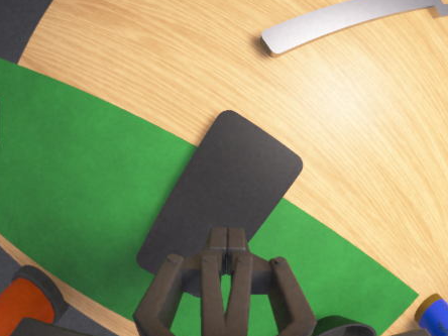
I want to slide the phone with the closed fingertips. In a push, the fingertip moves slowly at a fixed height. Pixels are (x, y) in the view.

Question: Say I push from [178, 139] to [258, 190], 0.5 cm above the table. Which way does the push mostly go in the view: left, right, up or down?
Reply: right

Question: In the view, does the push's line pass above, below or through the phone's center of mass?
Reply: Above it

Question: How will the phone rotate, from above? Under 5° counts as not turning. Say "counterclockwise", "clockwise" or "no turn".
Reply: clockwise
